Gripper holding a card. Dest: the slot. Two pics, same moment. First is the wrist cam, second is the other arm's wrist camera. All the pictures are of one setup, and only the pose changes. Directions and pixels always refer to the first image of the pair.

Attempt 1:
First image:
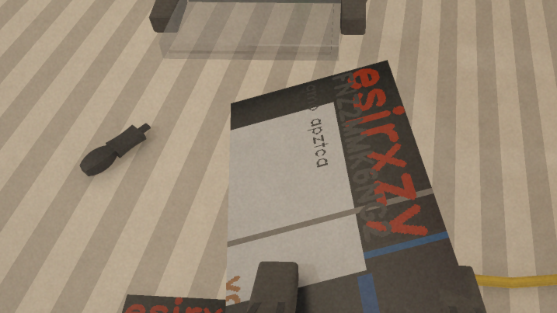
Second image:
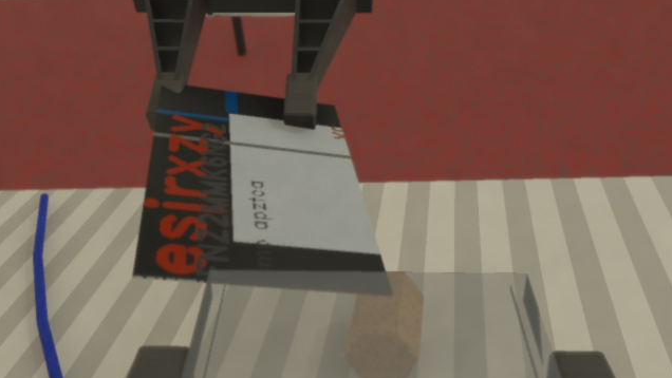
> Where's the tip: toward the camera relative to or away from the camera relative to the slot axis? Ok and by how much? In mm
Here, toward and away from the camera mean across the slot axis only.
Away, 2.5 mm
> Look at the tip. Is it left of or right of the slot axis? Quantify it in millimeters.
Right, 21.1 mm
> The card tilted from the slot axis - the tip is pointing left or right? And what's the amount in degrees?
Left, 9°
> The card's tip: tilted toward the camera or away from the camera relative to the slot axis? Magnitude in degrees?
Away, 3°
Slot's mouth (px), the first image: (249, 52)
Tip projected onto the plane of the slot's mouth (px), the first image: (310, 69)

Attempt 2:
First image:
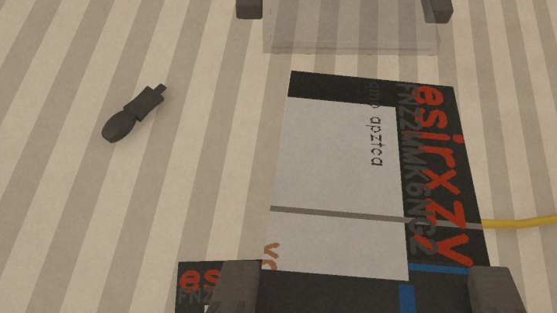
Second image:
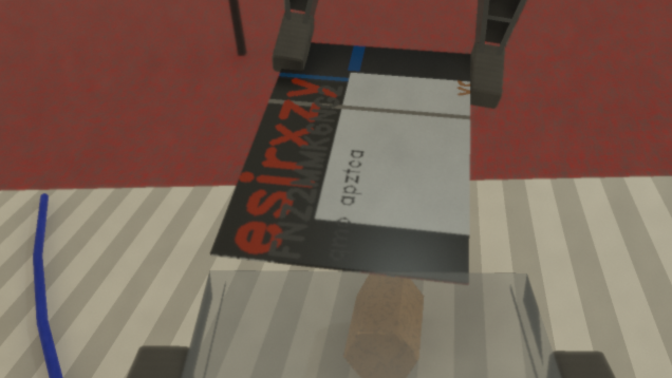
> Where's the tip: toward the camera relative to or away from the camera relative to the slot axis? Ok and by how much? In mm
Away, 6.0 mm
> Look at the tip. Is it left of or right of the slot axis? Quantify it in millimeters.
Right, 4.8 mm
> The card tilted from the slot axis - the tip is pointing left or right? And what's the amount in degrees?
Right, 5°
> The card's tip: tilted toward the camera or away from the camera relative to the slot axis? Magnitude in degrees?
Away, 11°
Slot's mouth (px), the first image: (353, 48)
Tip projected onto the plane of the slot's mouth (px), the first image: (369, 58)
